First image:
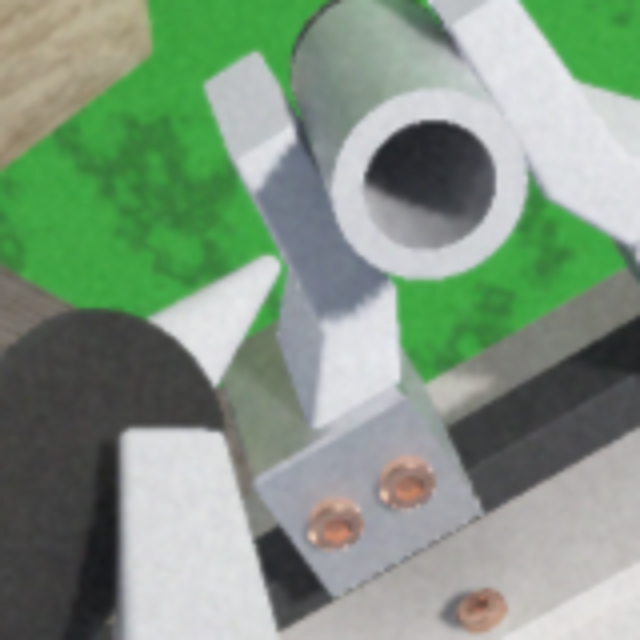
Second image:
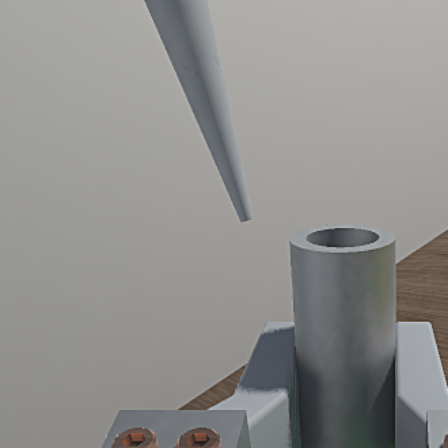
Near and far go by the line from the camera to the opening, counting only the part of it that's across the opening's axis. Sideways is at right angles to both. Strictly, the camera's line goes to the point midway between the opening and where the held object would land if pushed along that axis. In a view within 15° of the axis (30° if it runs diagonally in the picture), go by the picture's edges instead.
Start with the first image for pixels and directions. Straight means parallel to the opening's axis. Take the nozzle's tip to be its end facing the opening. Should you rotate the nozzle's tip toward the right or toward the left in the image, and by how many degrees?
Toward the left, 18°
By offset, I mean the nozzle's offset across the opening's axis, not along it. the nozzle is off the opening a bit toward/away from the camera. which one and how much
away, 0.9 mm
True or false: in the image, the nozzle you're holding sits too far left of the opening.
True
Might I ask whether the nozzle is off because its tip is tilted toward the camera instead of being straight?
No
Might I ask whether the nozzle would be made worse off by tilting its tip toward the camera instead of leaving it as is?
No
